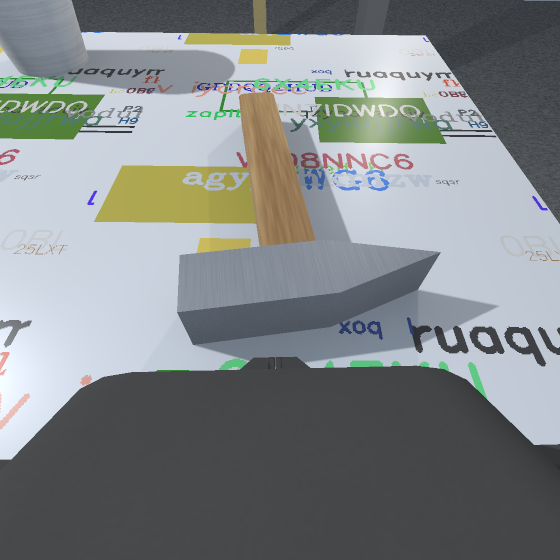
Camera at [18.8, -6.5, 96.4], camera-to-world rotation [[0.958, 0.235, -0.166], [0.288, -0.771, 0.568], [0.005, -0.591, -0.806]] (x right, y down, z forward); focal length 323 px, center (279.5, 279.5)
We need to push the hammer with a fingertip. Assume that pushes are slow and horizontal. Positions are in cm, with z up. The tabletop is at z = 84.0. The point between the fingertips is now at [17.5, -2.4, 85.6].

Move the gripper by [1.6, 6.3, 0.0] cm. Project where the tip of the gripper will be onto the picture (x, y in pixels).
[351, 245]

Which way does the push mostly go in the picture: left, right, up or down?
up

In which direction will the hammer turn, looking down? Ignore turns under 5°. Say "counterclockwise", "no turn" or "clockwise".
counterclockwise
